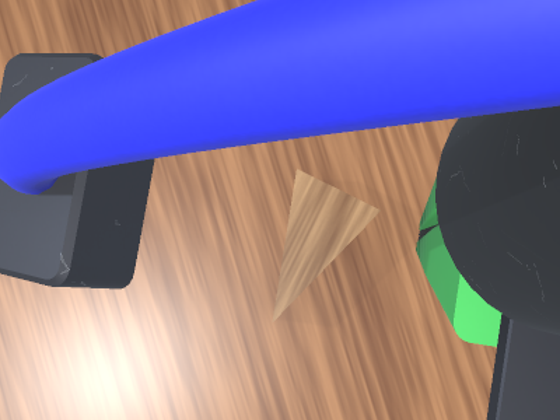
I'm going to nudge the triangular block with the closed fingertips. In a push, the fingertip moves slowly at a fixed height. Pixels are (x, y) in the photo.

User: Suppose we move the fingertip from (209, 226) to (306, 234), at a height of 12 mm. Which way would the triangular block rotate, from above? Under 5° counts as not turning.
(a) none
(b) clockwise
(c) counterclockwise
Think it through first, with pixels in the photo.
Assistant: In the photo, it goes mostly right.
The center of mass is at (315, 235).
The push's line passes through the center of mass.
Pushing right, through the center of mass, slides it with almost no turn.
Answer: a
